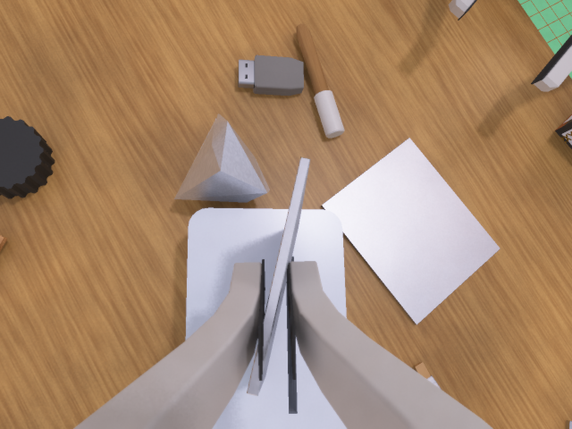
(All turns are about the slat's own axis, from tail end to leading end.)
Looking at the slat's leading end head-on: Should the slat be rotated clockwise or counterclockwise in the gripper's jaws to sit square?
Clockwise
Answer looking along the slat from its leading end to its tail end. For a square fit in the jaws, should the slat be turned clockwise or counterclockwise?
Clockwise
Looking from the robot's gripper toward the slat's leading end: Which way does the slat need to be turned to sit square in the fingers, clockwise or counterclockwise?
Counterclockwise
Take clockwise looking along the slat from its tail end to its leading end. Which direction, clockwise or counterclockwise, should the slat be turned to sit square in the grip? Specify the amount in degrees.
14 degrees counterclockwise
